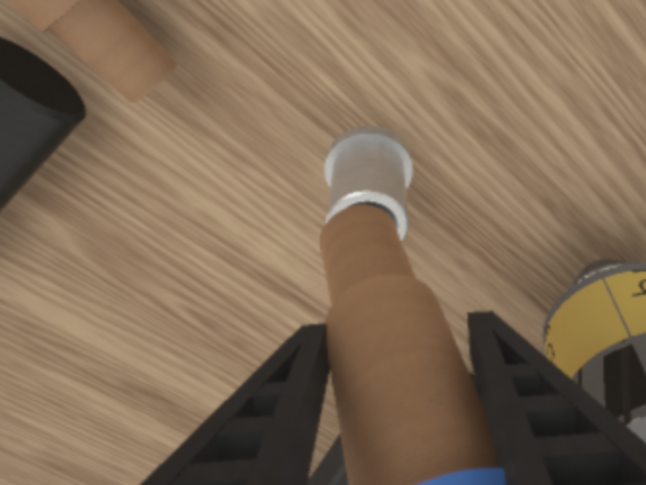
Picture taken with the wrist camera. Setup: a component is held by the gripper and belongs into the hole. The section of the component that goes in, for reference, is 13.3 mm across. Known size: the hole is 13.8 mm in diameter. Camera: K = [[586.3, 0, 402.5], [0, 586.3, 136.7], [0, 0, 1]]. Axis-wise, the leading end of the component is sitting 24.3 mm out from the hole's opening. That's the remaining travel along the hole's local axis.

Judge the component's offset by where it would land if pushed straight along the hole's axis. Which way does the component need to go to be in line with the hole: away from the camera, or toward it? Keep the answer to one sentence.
It needs to go away from the camera.
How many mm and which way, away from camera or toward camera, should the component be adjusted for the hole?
17.2 mm away from the camera.
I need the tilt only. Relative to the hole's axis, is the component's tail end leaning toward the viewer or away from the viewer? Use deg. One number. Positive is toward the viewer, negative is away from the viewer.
+5
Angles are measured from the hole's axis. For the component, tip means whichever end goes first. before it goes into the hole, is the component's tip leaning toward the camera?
no
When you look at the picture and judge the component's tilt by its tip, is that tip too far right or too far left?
The tip is too far left.
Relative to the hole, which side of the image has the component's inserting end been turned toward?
Left
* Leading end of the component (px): (357, 236)
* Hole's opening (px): (367, 226)
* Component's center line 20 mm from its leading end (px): (381, 316)
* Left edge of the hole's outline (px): (336, 225)
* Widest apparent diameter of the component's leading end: 74 px
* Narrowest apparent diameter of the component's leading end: 59 px
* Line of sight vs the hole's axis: 39 degrees
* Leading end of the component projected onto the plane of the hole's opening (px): (361, 160)
